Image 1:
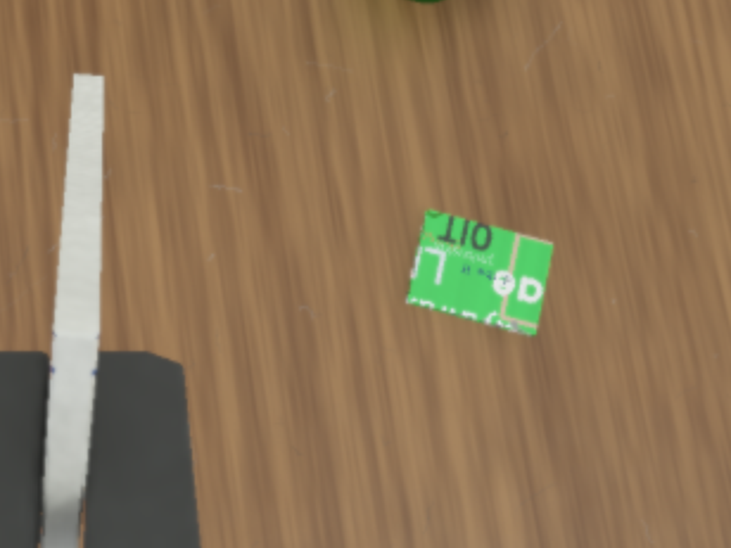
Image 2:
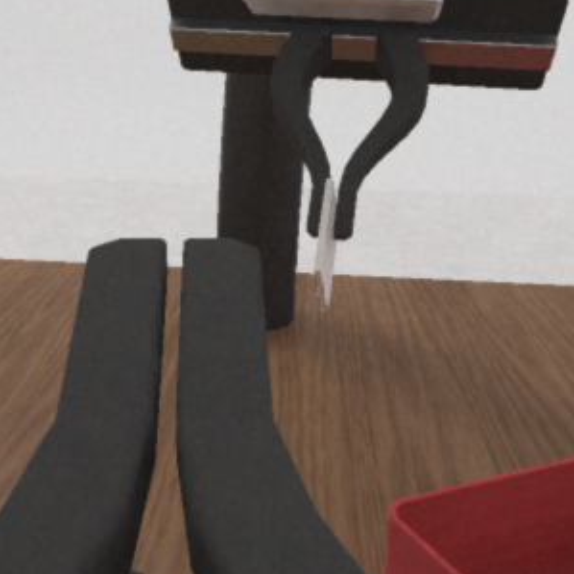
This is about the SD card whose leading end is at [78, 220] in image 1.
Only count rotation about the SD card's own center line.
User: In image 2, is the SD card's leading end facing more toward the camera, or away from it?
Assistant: toward
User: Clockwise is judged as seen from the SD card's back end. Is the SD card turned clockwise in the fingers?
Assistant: yes
